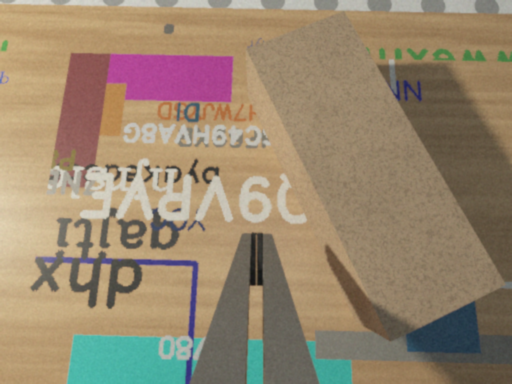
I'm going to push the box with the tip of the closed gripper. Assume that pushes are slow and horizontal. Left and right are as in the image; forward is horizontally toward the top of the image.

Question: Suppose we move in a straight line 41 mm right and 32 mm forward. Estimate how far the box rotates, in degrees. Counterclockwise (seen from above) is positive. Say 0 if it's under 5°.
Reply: 0

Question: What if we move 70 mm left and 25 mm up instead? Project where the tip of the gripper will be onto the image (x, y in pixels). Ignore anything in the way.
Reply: (54, 234)

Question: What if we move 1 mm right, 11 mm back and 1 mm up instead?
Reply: (259, 267)

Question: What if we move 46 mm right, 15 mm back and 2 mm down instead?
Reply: (366, 275)
